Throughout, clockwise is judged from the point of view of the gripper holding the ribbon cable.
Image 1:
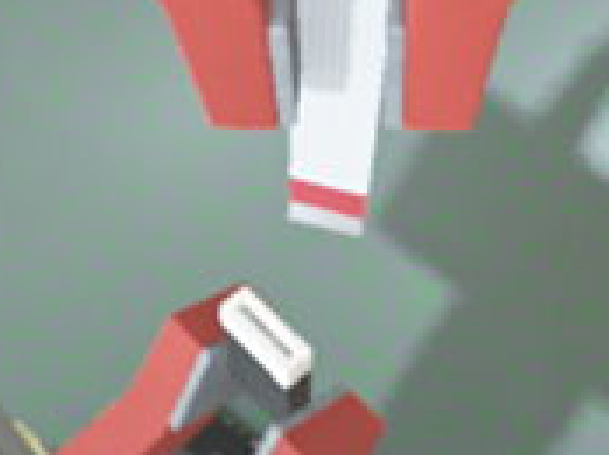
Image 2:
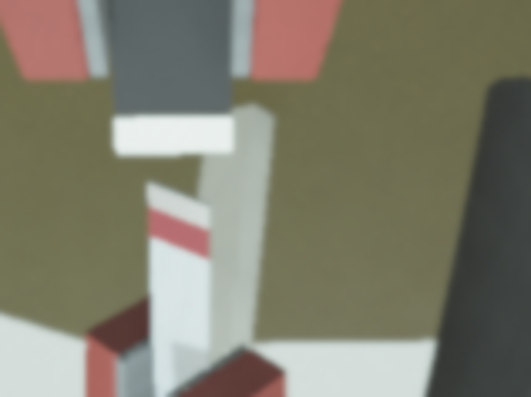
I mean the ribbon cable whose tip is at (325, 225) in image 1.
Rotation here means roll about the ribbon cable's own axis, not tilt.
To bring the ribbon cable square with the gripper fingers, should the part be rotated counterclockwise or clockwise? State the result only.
counterclockwise
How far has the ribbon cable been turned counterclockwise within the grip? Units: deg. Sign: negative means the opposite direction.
-14
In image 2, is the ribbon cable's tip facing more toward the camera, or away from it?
toward
